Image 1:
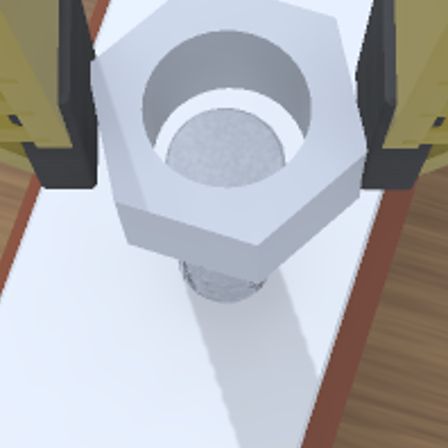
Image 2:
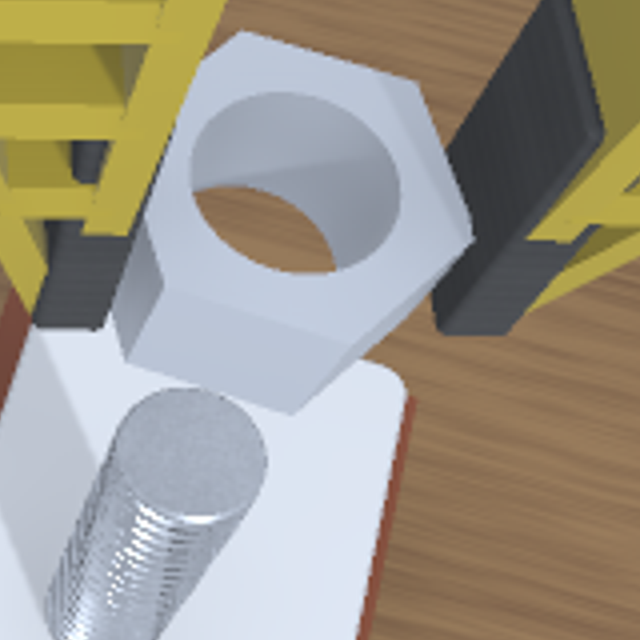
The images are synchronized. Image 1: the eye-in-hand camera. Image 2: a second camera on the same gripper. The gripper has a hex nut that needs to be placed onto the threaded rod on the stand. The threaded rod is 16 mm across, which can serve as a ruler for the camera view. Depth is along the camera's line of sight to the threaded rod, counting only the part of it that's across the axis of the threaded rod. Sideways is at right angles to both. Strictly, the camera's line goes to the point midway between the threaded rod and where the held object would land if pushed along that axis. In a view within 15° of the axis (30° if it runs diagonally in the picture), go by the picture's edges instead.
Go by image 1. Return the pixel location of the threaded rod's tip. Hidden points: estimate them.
(225, 163)

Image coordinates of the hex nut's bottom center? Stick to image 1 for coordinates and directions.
(230, 159)

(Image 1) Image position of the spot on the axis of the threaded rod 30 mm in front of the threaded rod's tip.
(224, 74)

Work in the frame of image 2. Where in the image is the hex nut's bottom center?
(241, 267)

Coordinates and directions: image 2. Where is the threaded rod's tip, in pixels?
(192, 451)

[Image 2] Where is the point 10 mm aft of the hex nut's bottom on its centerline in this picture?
(279, 205)

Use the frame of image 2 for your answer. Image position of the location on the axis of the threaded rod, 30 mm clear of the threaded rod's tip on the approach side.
(282, 289)

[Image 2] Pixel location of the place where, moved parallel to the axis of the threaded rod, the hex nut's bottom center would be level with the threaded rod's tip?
(180, 391)

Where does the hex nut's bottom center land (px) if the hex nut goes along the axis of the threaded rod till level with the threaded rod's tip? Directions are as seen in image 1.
(230, 216)

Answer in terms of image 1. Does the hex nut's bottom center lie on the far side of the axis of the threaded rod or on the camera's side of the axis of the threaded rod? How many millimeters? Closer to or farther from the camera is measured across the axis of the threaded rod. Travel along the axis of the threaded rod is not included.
6.9 mm to the camera's side

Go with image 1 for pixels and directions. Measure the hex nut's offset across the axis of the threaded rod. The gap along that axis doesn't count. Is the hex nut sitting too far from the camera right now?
No

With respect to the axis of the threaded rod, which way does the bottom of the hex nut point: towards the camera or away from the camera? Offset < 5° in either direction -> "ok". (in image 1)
ok

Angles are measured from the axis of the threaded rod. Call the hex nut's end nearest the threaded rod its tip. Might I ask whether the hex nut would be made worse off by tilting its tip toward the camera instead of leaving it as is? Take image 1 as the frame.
Yes

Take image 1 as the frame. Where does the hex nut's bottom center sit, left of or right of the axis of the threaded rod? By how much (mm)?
0.6 mm right

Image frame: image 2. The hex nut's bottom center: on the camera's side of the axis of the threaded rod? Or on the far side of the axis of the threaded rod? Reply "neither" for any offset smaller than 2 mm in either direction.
far side

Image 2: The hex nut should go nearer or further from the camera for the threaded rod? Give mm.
Nearer, 5.8 mm.
